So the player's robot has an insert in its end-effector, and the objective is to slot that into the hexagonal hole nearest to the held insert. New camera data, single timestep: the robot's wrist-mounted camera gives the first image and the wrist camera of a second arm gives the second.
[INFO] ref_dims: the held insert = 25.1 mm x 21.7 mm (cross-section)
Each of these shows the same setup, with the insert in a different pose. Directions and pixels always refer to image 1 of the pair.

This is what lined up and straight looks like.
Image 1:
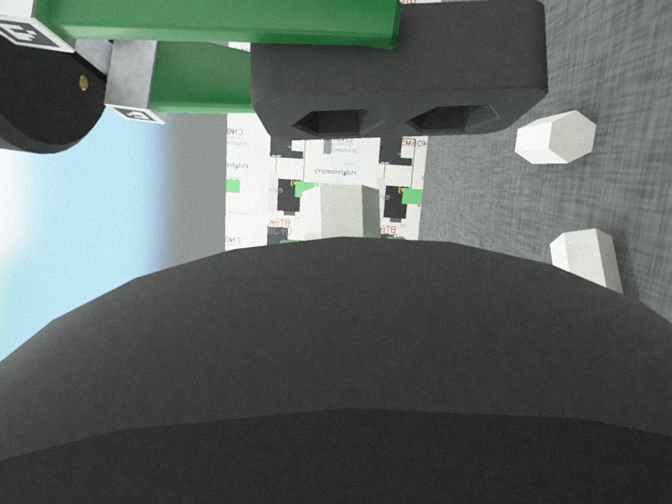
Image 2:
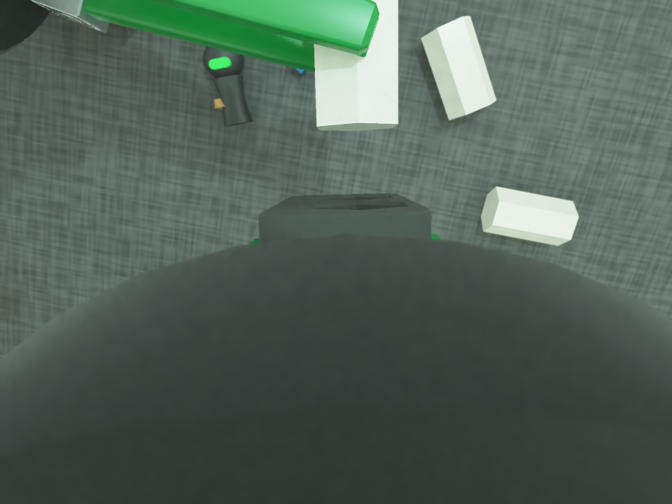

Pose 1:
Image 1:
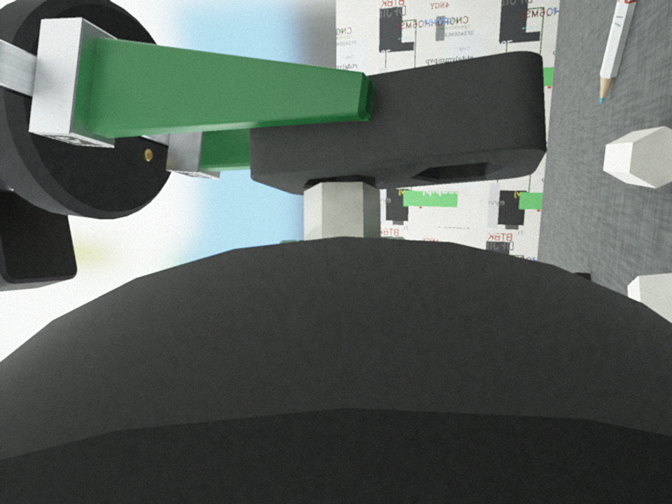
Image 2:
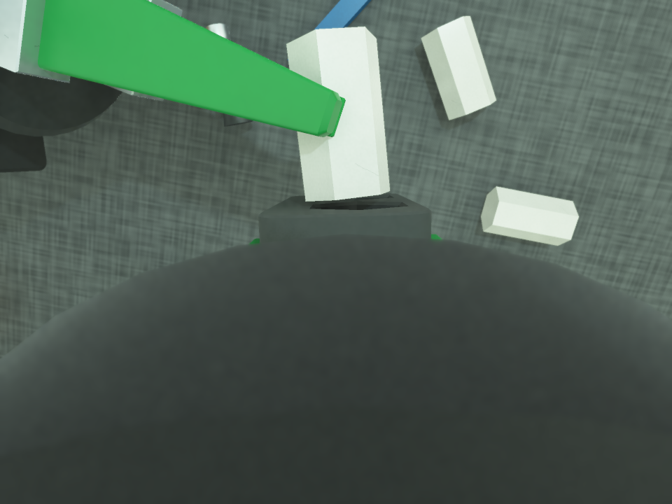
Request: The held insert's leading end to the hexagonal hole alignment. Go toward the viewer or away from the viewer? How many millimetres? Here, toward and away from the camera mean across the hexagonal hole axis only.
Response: away, 2 mm
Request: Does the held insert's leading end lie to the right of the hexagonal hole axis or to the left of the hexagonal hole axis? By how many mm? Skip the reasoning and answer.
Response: left, 1 mm
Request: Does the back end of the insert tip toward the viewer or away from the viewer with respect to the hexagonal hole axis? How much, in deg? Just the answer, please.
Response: toward, 5°
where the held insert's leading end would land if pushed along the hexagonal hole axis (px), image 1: (341, 182)
